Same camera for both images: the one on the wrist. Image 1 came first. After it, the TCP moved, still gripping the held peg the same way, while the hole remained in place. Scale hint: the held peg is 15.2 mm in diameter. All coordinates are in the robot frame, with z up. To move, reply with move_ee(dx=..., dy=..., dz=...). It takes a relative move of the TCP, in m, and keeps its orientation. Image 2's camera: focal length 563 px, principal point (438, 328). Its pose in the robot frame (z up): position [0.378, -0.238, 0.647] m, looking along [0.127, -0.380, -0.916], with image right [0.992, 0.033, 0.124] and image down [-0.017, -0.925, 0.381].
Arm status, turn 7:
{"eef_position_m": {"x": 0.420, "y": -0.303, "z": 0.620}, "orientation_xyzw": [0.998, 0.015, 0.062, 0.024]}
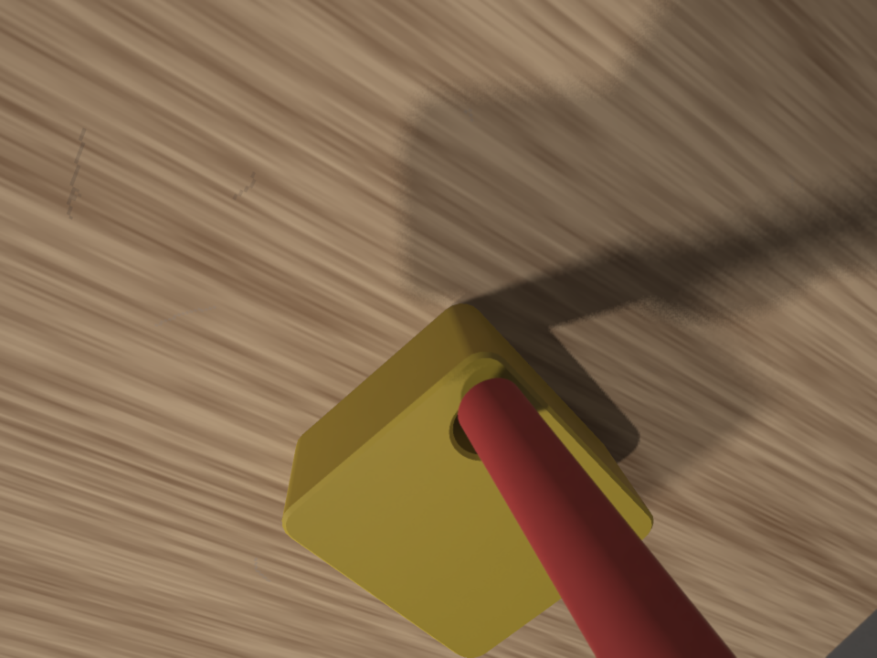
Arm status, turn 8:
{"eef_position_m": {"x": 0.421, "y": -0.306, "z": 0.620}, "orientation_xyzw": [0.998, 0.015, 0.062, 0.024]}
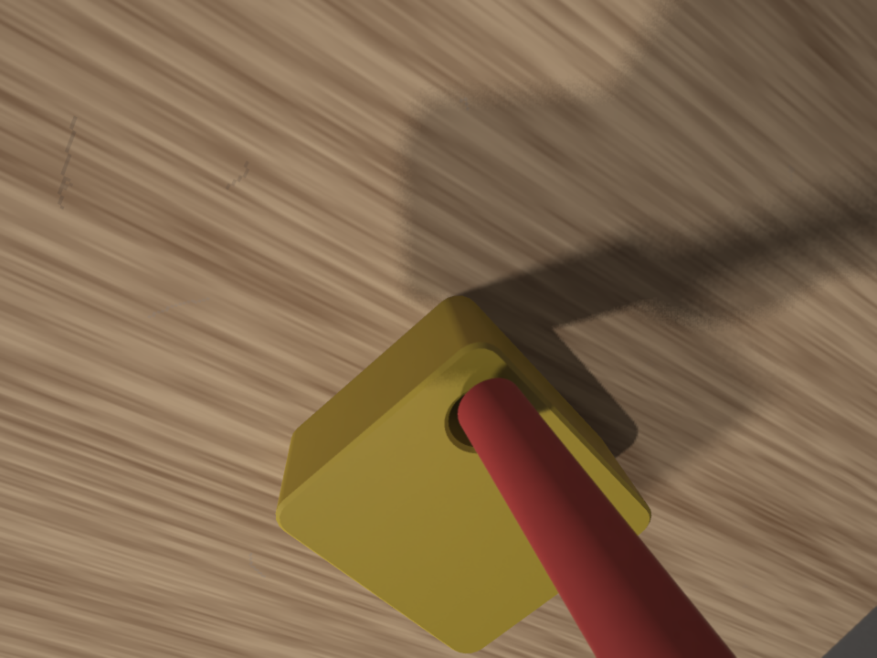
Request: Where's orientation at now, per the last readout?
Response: [0.998, 0.015, 0.062, 0.024]
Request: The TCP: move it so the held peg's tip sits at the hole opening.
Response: move_ee(dx=-0.001, dy=-0.006, dz=-0.003)
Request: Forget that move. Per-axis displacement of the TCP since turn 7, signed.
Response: {"x": 0.001, "y": -0.003, "z": 0.000}
